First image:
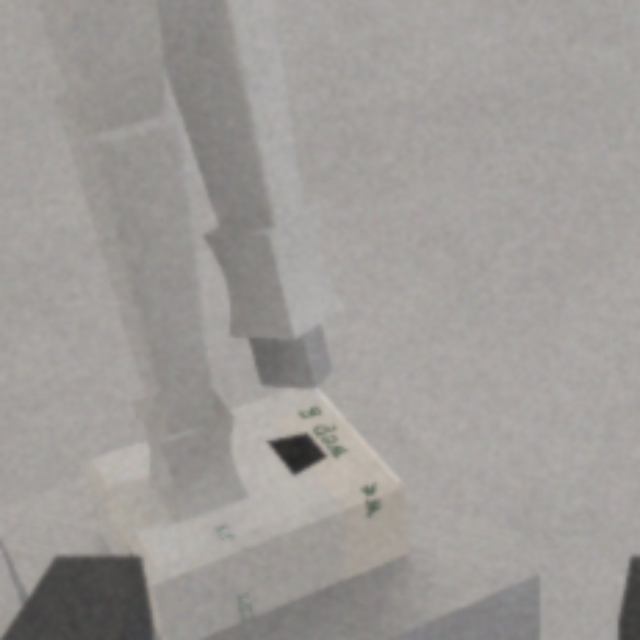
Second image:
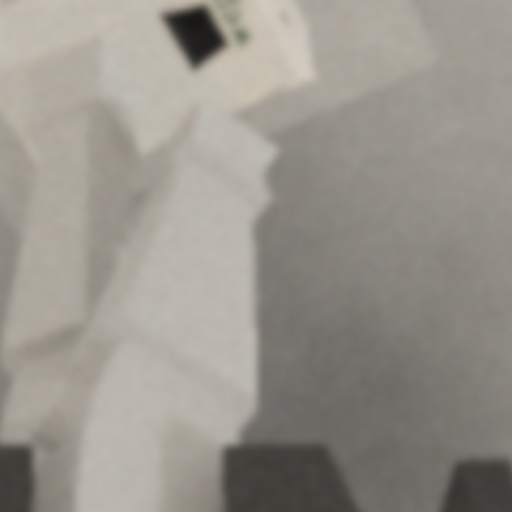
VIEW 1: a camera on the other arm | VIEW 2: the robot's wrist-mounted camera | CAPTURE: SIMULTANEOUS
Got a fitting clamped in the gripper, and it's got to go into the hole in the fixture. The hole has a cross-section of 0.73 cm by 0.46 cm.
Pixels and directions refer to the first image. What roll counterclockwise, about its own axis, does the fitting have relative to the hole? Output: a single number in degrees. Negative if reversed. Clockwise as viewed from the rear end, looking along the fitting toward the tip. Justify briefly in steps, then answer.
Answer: Across its tip, its midline runs from [274, 378] to [327, 381]
Matched to the hole, that would run from [288, 371] to [313, 388]
So it's rolled about 30° counterclockwise
Answer: 30

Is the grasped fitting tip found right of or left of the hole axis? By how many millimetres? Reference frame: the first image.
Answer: right, 1.2 mm

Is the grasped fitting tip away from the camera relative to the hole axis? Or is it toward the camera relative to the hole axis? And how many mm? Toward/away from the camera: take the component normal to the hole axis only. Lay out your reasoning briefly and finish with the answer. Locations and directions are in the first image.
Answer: The first image: tip at [300, 379], hole at [298, 451]
The second image: tip at [218, 134], hole at [197, 33]
Let g be the gap along the axis, d the offset away from the first image's camera, and s the offset to the right in the first image
s ≈ 1.2 mm
In the first image it looks 7.2 mm out along the axis: 0.79 g + 0.61 d = 7.2
In the second image it looks 9.0 mm out along the axis: 0.52 g - 0.85 d - 0.05 s = 9.0
Solving: g = 11.8 mm, d = -3.5 mm
Answer: toward, 3.5 mm

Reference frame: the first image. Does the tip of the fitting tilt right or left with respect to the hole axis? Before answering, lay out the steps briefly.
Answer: Tip at [300, 379]
30 mm back along its center line: [226, 75]
If it were straight, that would be at [262, 92]
The difference has a component of 34.2 px left
At about 11.31 px/mm, that's 34.2 / 11.31 = 3.0 mm
Its rear end leans asin(3.0 / 30) = 6° that way, so its tip points right
Answer: right

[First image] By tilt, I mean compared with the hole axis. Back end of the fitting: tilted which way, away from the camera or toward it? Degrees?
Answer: Away from the camera, 15°

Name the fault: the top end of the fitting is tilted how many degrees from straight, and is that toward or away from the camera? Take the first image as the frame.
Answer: 15 degrees away from the camera
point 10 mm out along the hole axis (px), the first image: [288, 375]
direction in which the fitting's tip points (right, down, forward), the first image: [0.20, 0.87, 0.46]
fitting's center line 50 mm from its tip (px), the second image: [151, 413]
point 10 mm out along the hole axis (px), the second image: [200, 93]
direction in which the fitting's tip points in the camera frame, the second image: [0.13, -0.51, 0.85]
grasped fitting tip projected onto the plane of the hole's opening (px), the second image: [213, 63]
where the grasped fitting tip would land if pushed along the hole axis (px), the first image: [312, 469]
